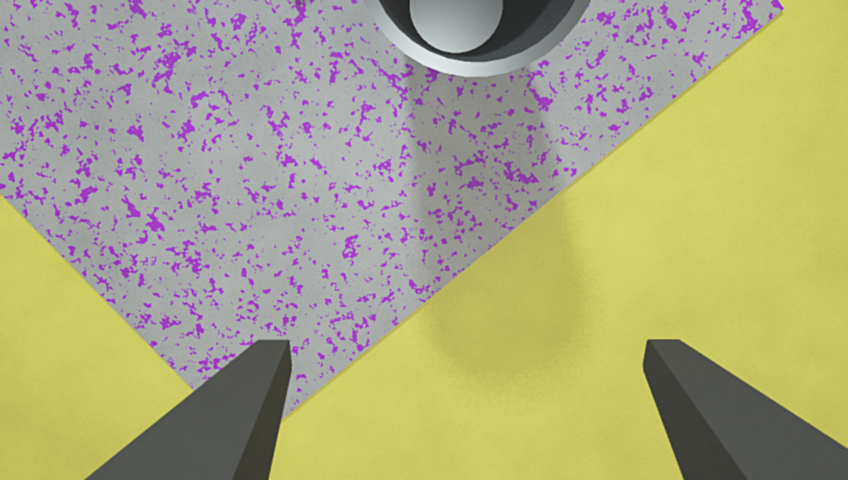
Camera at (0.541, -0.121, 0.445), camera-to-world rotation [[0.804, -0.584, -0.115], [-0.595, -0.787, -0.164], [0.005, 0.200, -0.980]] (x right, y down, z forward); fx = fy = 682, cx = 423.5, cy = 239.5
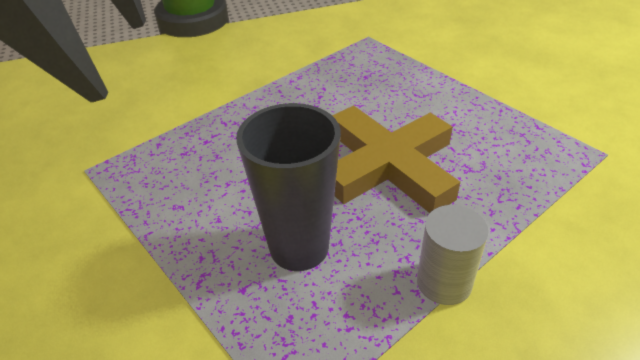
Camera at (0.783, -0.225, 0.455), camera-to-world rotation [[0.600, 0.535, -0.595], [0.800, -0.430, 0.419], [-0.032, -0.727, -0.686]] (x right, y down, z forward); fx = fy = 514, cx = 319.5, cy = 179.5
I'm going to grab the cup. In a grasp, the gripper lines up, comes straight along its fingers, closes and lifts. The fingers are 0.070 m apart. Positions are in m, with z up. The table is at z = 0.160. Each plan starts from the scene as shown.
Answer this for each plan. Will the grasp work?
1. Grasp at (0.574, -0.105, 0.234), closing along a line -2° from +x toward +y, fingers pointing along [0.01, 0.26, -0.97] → Yes
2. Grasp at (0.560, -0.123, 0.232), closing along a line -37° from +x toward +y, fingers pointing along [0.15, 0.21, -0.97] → No
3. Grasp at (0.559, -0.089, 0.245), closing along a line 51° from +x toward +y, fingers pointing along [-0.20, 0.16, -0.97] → Yes
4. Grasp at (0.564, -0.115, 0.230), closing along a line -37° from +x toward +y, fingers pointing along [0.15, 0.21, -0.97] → No
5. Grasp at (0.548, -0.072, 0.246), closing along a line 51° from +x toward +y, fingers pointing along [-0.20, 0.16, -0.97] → No
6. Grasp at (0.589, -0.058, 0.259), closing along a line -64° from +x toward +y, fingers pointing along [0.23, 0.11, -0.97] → No
